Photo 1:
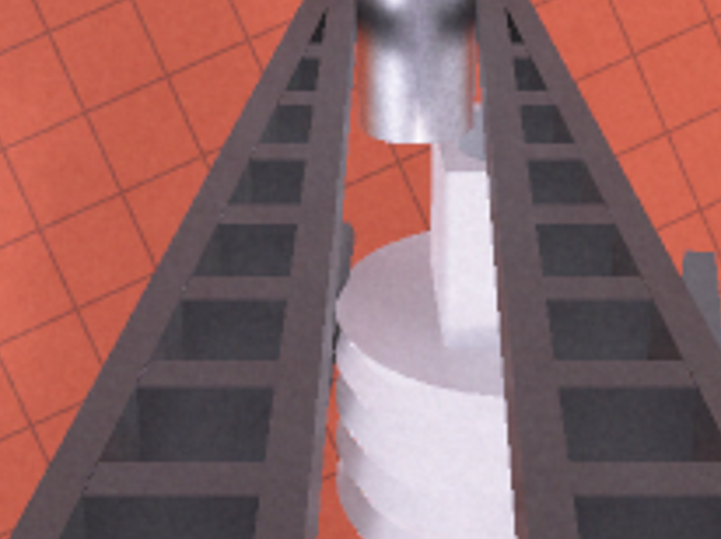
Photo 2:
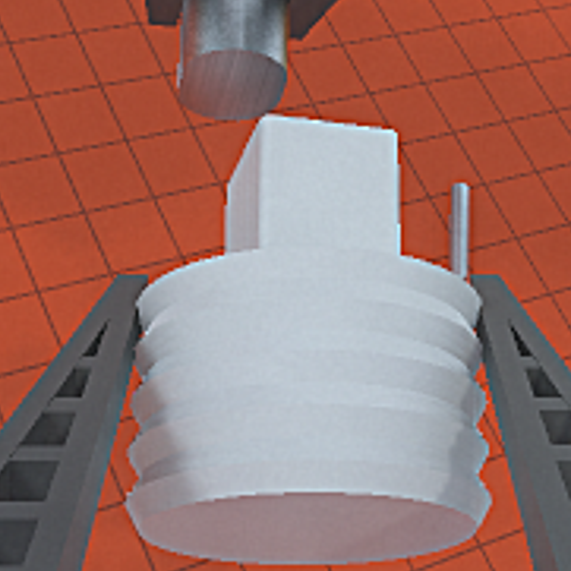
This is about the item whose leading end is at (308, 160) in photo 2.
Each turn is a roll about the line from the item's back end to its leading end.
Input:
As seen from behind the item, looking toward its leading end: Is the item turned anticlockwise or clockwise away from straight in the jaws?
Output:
clockwise
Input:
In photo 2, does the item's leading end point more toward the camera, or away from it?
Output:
away
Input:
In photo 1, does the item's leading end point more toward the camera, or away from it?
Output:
toward
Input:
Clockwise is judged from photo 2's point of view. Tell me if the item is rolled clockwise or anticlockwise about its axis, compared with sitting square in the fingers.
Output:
clockwise
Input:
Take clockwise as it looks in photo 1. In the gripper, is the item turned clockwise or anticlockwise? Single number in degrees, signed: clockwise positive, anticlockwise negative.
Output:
-15
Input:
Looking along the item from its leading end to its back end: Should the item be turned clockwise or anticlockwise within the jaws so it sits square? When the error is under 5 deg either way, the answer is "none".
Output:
clockwise
